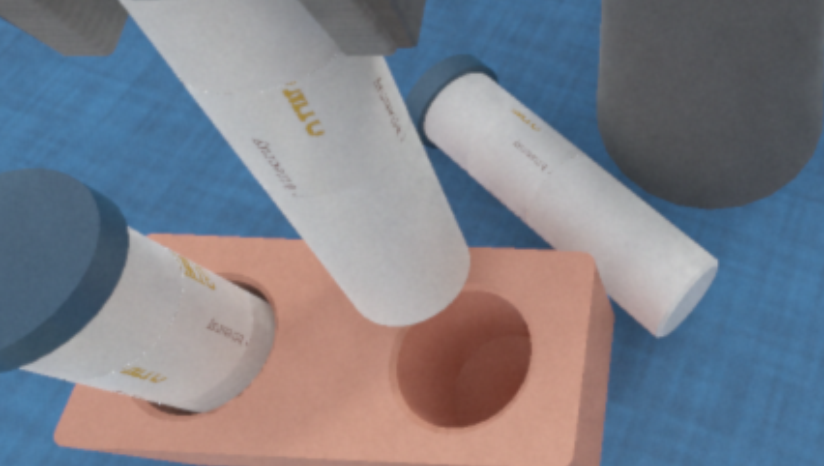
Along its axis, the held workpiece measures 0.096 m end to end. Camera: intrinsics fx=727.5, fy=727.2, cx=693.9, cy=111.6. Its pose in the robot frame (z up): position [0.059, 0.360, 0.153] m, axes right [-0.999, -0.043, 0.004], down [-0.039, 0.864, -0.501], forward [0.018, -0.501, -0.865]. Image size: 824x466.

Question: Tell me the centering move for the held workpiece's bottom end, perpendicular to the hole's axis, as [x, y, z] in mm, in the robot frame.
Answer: [-13.2, 15.7, 0.0]

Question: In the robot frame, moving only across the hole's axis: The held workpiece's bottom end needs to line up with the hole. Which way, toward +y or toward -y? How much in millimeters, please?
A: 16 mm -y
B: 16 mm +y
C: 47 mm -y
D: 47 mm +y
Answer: B

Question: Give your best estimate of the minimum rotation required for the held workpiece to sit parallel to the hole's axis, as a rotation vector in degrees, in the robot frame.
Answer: [-10, 0, 0]

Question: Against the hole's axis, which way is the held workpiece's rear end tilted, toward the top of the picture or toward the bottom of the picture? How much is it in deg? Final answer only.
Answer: up, 10°

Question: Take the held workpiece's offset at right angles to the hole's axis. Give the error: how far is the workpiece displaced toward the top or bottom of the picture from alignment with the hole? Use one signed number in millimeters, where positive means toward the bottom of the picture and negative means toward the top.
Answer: -16 mm

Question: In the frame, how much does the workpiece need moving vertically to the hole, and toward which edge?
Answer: 16 mm, toward the bottom edge
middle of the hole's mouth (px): (463, 355)
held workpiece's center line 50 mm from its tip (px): (324, 124)
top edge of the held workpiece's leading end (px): (424, 228)
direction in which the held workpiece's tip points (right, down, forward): [-0.01, 0.65, 0.76]
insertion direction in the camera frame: [0.00, 0.50, 0.87]
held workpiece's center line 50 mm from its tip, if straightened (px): (304, 172)
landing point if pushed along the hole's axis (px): (417, 277)
